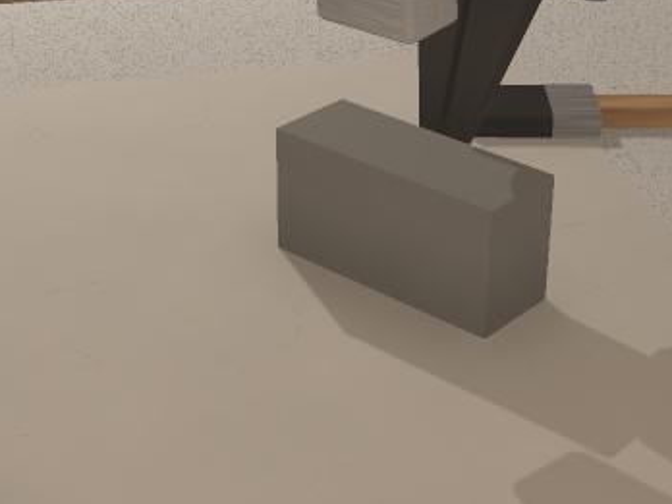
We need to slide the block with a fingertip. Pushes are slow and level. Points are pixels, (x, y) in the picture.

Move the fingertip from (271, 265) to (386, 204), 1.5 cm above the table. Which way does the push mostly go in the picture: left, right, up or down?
right

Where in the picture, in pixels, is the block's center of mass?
(409, 212)

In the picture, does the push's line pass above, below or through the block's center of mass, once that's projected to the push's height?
Above it

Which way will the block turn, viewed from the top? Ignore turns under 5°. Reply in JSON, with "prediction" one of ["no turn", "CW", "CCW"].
{"prediction": "CW"}
